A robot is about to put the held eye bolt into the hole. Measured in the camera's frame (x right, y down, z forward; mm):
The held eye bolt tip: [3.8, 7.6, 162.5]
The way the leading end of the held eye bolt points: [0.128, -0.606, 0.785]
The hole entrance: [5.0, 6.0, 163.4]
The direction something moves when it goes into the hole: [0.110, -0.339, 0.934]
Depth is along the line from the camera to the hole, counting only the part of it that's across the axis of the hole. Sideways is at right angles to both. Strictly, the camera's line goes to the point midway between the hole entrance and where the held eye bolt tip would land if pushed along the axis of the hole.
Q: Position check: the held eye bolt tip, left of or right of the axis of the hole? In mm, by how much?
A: Left, 1 mm
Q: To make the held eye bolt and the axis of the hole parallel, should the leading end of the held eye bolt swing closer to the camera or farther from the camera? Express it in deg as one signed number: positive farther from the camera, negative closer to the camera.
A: 17
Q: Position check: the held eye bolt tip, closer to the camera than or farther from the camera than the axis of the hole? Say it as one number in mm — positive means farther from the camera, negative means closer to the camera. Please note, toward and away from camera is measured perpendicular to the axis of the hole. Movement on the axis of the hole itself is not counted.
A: 1
